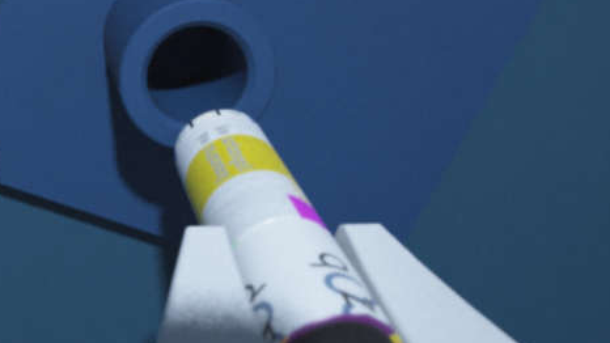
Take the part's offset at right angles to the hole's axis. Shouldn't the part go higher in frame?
Yes
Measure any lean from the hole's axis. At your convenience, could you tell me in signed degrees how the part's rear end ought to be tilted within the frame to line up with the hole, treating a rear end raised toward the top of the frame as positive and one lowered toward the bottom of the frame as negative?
+5°
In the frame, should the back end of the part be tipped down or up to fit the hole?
up
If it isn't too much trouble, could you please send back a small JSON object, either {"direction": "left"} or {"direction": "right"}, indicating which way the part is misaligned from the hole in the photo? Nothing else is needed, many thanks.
{"direction": "right"}
